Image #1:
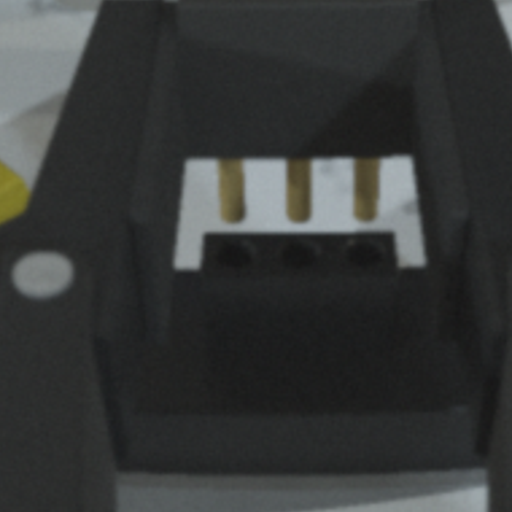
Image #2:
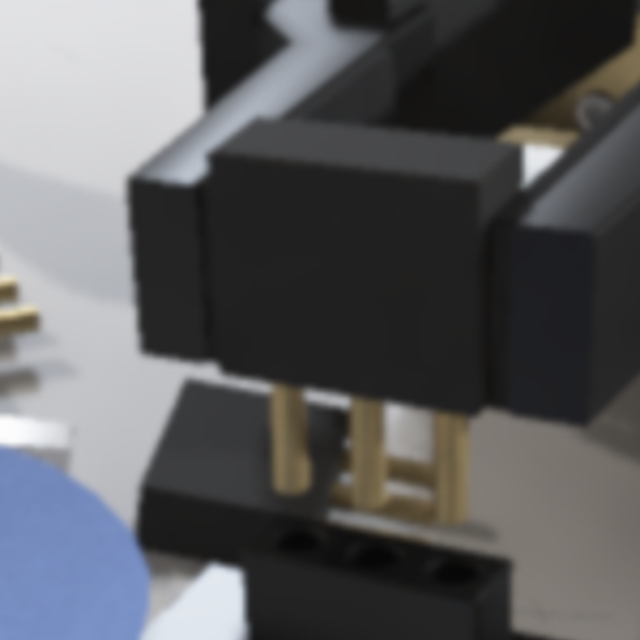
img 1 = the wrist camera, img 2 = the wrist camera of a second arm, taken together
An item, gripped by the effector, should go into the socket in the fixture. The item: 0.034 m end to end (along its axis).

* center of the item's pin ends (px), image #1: (299, 215)
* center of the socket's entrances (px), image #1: (299, 252)
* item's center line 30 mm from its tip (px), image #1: (297, 11)
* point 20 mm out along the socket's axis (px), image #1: (298, 129)
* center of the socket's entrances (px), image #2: (374, 553)
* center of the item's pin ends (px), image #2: (369, 500)
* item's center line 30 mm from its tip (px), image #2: (362, 188)
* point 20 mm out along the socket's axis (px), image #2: (370, 357)
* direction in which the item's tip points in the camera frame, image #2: [0.12, 0.80, 0.58]
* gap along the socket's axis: 5.9 mm
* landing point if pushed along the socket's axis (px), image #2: (370, 556)
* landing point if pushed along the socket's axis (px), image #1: (299, 249)

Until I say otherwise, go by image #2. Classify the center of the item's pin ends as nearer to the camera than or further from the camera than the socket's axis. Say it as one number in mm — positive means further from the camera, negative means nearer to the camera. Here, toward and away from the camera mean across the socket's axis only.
-0.5
